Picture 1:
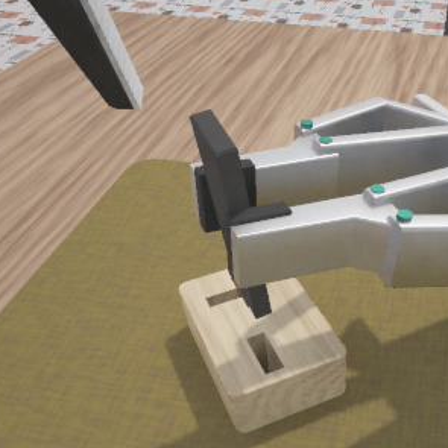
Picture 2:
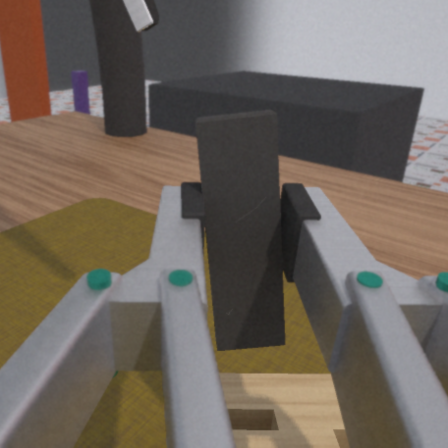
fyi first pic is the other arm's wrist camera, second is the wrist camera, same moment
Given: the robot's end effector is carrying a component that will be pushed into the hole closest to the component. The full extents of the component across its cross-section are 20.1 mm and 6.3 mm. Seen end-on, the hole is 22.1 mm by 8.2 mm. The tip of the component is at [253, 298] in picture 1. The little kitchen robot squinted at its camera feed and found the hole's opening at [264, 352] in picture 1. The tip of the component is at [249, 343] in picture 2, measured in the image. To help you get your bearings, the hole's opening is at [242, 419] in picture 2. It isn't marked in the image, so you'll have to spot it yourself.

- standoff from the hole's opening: 3.0 cm
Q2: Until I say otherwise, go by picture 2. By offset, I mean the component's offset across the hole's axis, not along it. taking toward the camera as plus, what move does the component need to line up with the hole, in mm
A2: +1 mm
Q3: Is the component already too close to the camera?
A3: No
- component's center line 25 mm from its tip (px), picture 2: [244, 268]
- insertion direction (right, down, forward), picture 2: [-0.01, 0.91, 0.41]
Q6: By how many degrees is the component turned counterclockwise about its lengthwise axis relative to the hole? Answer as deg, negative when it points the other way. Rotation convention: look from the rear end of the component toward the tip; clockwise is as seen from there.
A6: 0
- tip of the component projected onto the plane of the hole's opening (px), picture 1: [261, 353]
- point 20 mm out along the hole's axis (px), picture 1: [259, 317]
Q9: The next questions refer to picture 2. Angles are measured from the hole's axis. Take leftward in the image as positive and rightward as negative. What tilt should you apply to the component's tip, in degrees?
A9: 8°
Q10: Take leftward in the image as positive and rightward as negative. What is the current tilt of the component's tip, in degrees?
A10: -8°
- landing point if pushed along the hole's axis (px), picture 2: [242, 415]
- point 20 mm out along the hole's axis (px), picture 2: [247, 372]
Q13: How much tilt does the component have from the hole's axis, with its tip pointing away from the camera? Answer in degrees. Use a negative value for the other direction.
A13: -4
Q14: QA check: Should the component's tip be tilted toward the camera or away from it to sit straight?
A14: The tip should be tilted 4° away from the camera.
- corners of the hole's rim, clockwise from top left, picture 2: [208, 408], [273, 409], [279, 430], [209, 429]
